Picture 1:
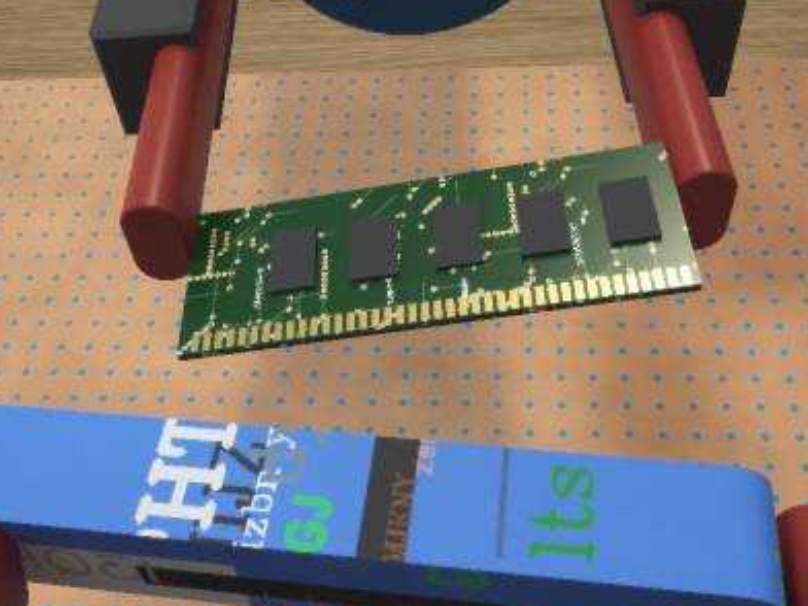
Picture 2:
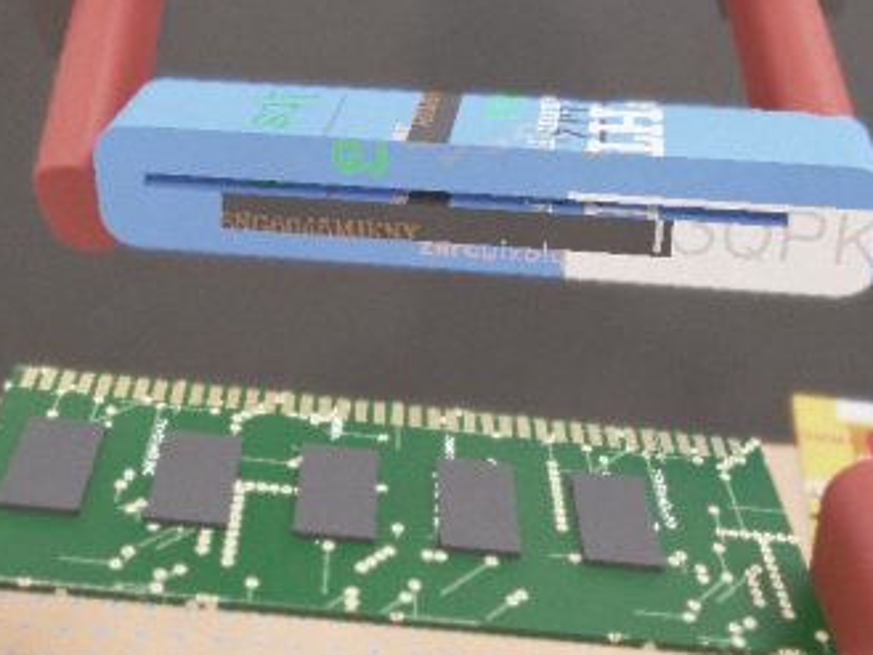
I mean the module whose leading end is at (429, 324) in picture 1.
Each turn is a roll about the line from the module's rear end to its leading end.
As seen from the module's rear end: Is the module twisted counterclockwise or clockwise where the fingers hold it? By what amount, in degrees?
clockwise, 8°

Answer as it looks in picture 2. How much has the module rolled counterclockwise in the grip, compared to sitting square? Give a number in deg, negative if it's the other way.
-8
